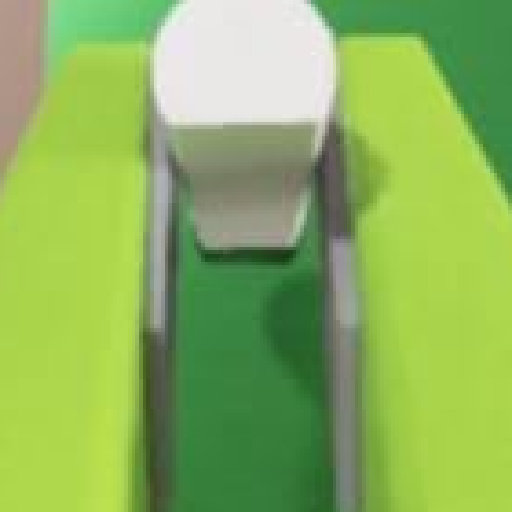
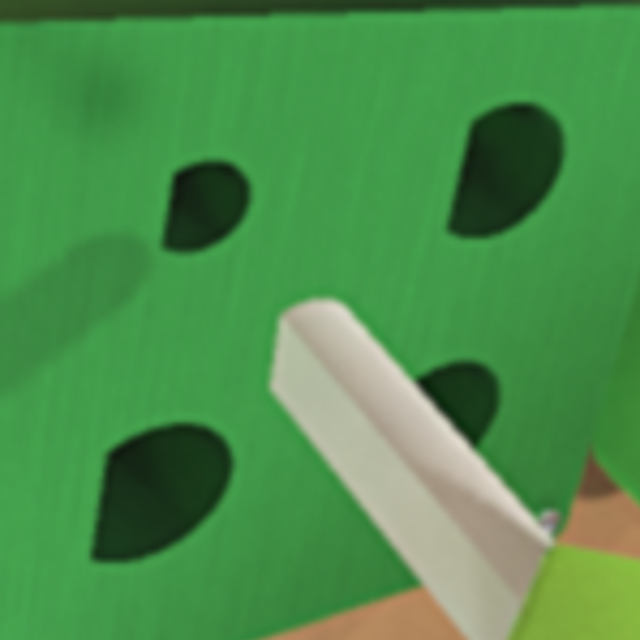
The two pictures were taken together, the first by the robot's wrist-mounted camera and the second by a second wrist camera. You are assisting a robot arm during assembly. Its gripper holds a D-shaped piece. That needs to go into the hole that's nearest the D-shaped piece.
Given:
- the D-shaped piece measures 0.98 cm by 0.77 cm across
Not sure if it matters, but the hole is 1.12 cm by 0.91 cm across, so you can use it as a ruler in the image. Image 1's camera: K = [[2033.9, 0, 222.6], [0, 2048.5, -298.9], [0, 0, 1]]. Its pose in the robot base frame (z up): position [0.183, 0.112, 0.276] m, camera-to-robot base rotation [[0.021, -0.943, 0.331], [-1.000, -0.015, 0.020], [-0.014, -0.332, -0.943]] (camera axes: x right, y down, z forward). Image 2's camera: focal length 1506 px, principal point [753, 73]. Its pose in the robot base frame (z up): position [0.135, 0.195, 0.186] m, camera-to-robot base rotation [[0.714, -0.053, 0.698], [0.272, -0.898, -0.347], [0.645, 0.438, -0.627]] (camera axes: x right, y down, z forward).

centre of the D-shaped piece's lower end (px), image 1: [247, 215]
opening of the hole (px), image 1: [248, 229]
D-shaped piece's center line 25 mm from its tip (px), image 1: [247, 185]
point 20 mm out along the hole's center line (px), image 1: [247, 210]
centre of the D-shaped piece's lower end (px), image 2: [304, 345]
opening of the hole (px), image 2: [199, 207]
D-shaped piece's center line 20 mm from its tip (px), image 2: [413, 476]
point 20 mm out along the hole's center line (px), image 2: [286, 310]
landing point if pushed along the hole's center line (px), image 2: [190, 208]
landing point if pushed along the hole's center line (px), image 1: [248, 239]
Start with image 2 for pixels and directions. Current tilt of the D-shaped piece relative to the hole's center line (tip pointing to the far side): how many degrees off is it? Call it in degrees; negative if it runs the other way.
0
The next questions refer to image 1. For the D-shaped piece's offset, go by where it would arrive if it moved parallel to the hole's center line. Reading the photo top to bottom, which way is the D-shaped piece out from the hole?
Toward the bottom
